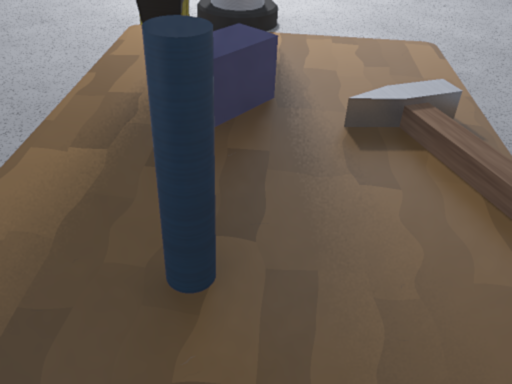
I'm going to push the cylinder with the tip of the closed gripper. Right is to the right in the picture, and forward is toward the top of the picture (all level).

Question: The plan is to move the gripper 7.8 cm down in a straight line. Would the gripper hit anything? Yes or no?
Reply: No
